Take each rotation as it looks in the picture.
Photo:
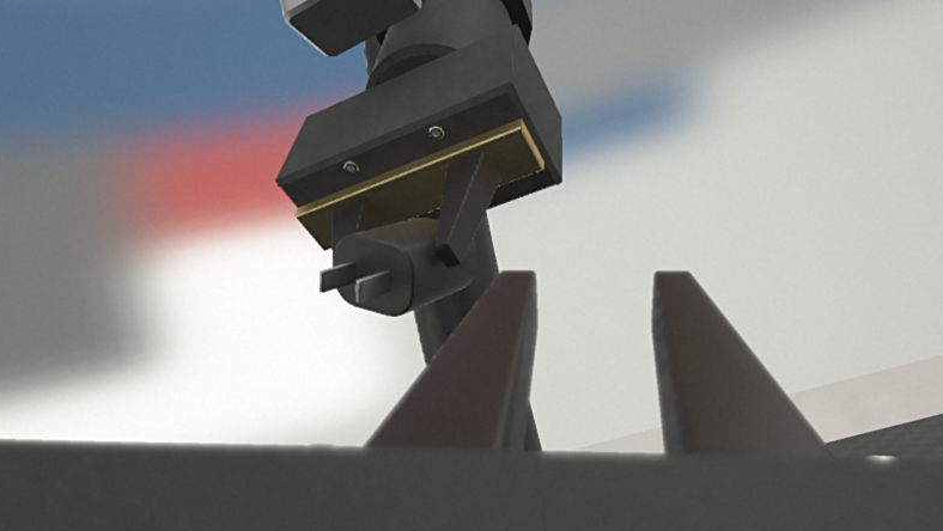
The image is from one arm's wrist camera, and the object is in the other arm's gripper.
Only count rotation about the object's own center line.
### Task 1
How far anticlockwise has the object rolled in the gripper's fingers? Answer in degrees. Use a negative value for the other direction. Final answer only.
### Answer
-28
